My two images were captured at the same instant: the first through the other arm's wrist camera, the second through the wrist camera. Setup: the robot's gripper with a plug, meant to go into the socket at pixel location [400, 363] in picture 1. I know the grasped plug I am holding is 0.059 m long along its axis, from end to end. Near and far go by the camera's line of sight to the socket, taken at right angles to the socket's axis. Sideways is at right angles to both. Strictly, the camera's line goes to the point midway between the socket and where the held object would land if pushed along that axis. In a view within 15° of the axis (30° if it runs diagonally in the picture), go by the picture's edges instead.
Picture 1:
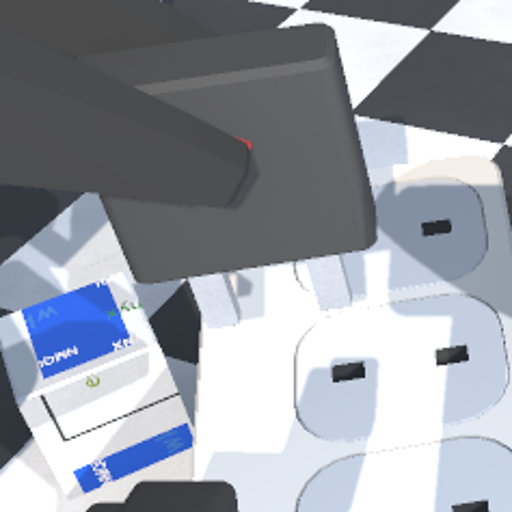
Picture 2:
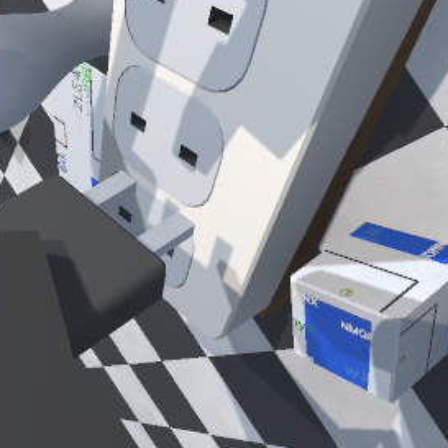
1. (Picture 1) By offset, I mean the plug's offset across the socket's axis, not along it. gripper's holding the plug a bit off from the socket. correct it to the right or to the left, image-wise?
to the right
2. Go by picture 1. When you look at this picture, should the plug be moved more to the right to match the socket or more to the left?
right
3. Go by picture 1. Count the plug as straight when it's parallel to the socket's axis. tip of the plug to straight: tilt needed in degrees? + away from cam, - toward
+5°
